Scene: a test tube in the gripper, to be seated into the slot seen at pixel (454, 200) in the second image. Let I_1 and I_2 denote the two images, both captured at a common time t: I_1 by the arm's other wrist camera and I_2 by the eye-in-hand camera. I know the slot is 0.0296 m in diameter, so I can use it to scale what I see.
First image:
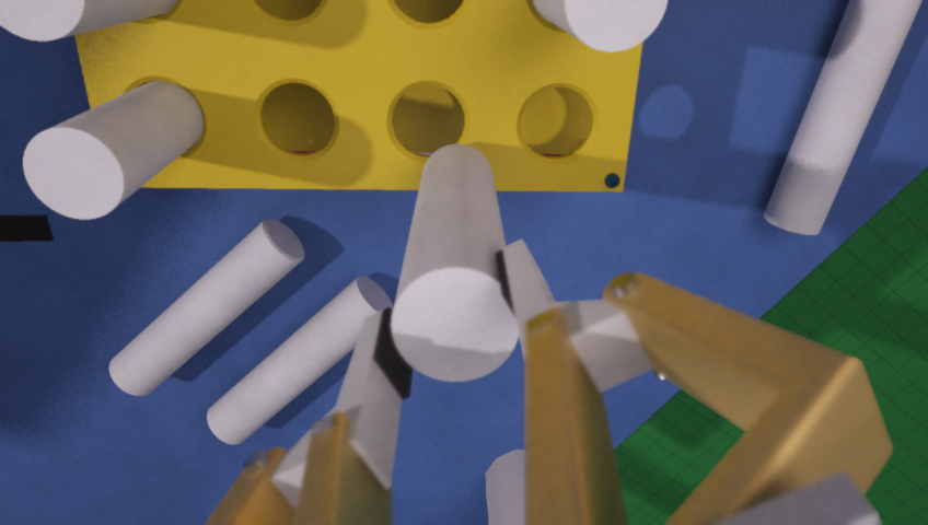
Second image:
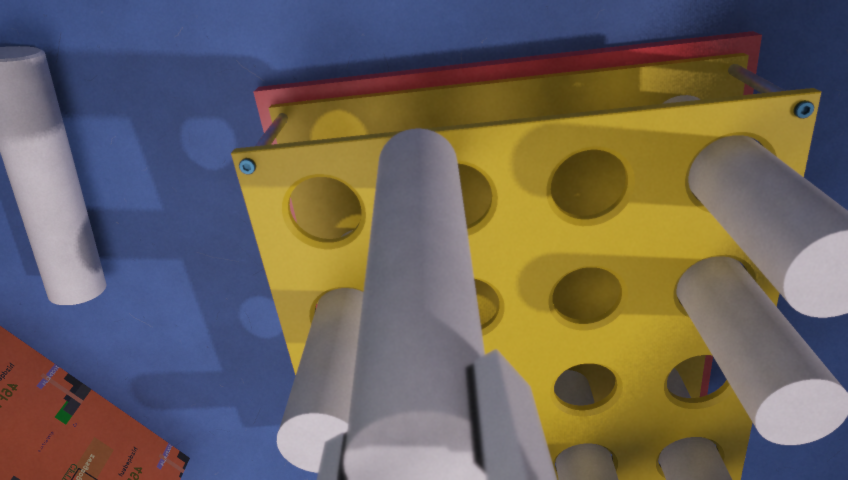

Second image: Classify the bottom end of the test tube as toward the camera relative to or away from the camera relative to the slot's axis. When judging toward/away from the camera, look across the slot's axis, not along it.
Toward
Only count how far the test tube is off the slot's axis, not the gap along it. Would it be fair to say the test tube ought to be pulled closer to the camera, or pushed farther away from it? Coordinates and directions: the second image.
pushed
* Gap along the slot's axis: 9.0 mm
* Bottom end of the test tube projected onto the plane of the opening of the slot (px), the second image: [418, 155]
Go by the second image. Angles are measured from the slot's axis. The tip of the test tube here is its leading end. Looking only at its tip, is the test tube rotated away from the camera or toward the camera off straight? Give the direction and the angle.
Toward the camera, 3.2°
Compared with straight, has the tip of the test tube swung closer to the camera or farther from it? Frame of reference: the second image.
closer
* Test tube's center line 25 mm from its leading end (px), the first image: [457, 196]
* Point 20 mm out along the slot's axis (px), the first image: [427, 135]
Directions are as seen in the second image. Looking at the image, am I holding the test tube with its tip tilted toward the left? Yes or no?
Yes
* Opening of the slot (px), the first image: [428, 123]
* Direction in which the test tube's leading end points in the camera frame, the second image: [-0.01, -0.54, 0.84]
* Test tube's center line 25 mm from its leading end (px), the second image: [418, 197]
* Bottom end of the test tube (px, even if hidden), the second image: [417, 164]
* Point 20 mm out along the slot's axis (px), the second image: [455, 224]
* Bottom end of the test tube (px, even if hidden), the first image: [457, 178]
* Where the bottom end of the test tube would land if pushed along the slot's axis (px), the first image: [456, 171]
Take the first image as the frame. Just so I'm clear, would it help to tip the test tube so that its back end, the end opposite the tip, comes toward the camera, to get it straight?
No
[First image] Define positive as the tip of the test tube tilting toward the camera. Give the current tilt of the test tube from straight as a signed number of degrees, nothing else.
-3.5
